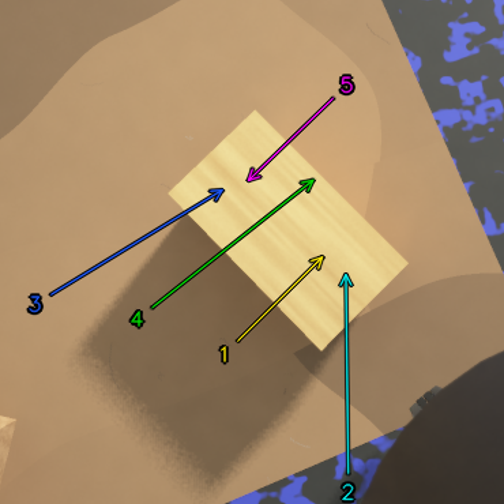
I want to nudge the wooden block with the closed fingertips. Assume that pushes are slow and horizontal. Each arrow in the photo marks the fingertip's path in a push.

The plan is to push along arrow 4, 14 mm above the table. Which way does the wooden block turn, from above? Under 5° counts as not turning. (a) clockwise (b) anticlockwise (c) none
a
